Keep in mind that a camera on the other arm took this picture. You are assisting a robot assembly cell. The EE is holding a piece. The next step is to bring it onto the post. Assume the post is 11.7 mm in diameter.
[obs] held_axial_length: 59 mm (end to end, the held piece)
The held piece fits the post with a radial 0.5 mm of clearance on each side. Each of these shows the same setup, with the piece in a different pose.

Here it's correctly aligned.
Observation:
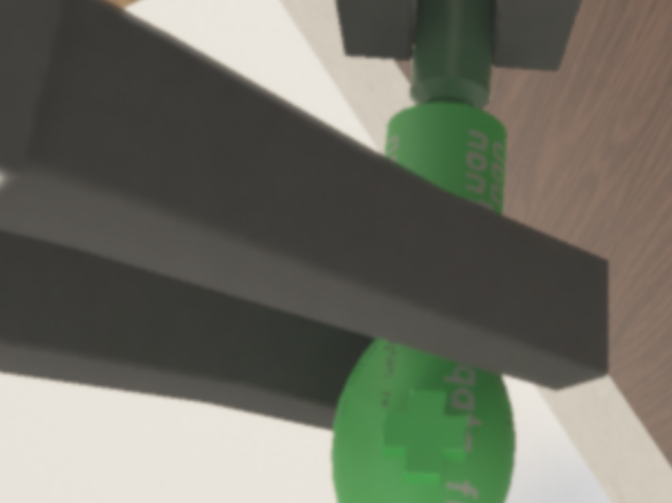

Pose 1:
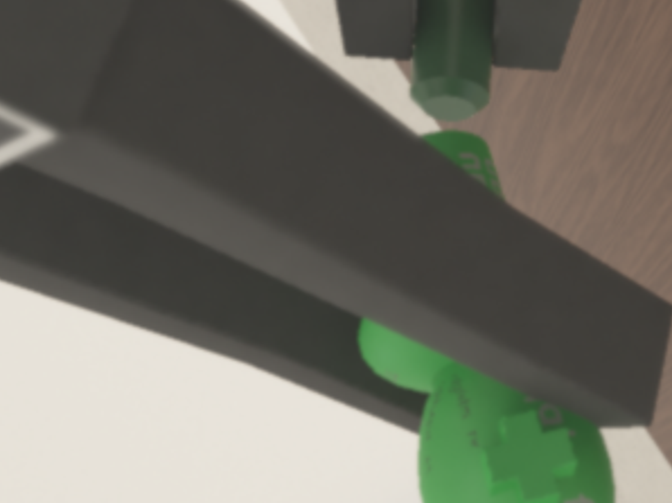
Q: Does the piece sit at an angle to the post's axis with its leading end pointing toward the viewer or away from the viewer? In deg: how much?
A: away, 4°
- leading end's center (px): (428,163)
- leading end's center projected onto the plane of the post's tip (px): (434,97)

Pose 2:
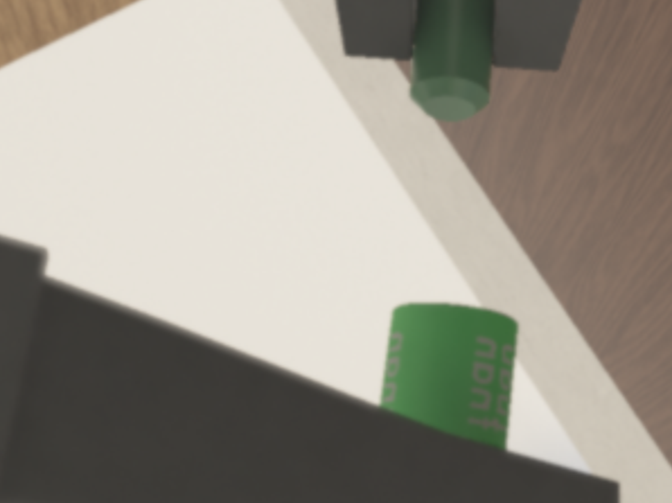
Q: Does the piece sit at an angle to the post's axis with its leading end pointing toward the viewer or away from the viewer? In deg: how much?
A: toward, 8°
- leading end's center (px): (455,316)
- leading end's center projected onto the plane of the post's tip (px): (468,118)

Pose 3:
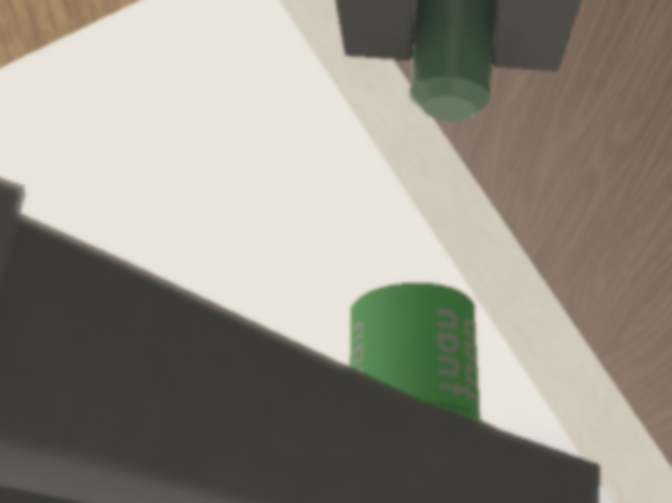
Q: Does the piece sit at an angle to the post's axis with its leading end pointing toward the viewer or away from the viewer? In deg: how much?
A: away, 5°
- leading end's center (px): (412,308)
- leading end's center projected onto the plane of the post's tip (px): (427,123)

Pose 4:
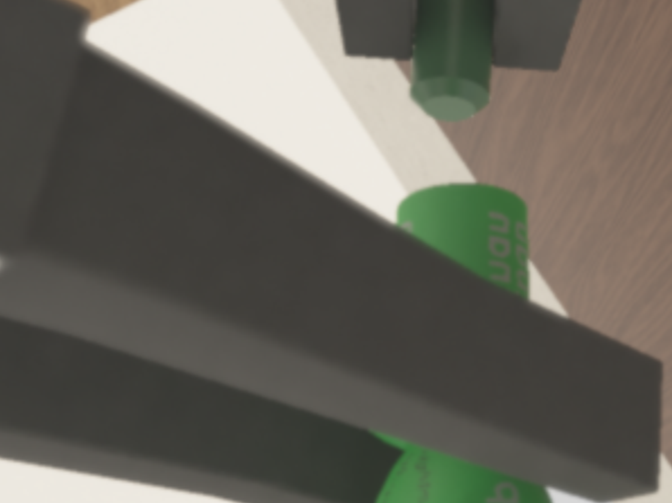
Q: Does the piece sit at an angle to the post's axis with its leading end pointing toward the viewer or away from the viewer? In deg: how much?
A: toward, 1°
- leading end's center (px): (461,208)
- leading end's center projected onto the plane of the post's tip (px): (470,79)

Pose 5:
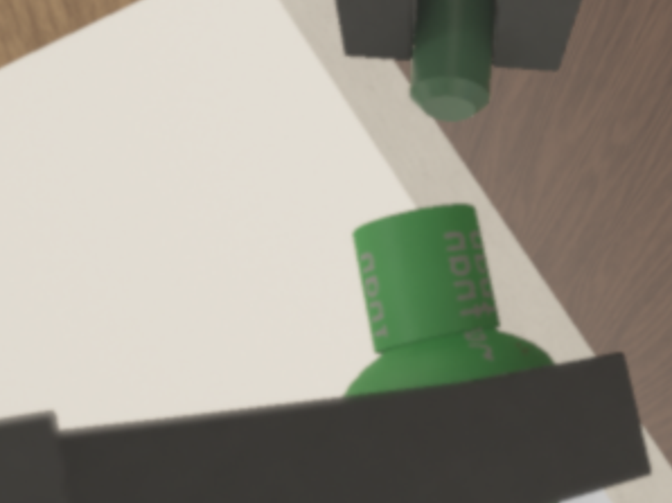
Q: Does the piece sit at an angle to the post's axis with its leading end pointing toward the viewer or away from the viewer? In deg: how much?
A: toward, 14°
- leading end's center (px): (413,219)
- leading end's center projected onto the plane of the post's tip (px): (423,101)

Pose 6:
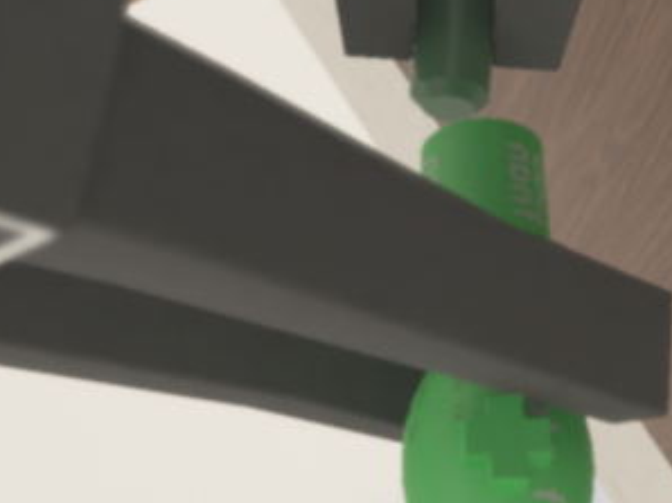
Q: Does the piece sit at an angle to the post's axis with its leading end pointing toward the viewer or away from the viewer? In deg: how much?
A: away, 6°
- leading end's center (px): (481,150)
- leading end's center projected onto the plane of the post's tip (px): (484,103)

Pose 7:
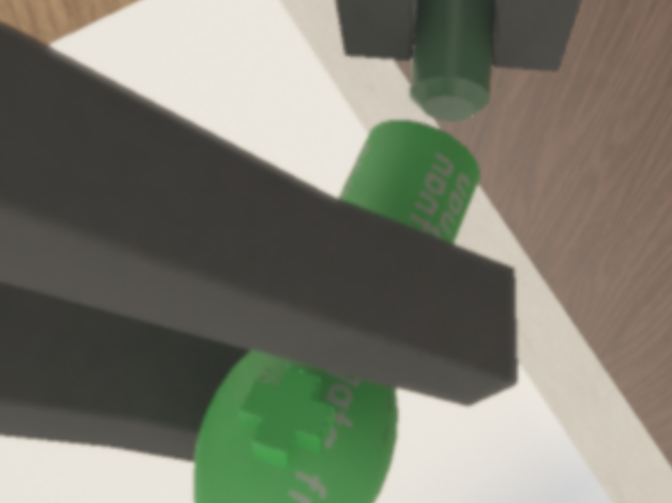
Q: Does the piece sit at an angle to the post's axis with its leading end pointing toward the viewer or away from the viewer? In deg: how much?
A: away, 8°
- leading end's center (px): (423,157)
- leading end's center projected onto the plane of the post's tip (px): (427,111)
